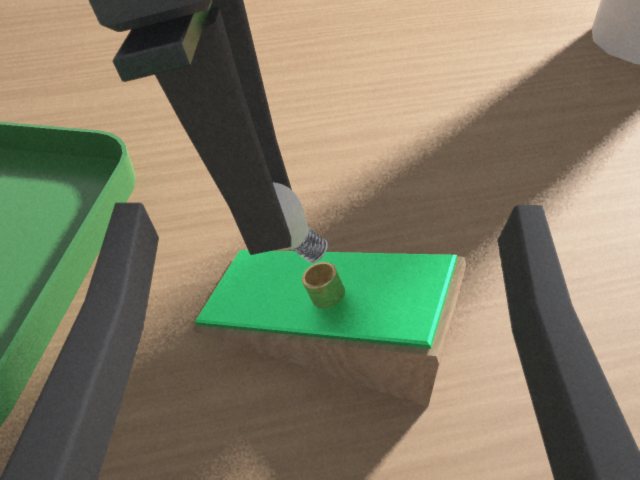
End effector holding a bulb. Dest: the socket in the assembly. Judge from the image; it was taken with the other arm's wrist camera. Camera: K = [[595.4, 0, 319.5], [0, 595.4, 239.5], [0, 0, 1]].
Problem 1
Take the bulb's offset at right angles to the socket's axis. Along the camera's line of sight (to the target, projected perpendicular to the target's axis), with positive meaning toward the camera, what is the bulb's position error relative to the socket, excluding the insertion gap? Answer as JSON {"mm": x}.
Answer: {"mm": -4.2}
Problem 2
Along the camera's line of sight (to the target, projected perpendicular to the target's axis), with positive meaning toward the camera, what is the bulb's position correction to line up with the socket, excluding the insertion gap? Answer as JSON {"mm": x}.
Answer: {"mm": 4.2}
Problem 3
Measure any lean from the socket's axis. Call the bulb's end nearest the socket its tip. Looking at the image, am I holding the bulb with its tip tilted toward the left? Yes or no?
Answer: No
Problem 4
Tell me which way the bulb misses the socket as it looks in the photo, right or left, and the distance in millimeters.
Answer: Right, 3.8 millimeters
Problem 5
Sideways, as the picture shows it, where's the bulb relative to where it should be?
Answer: Too far right
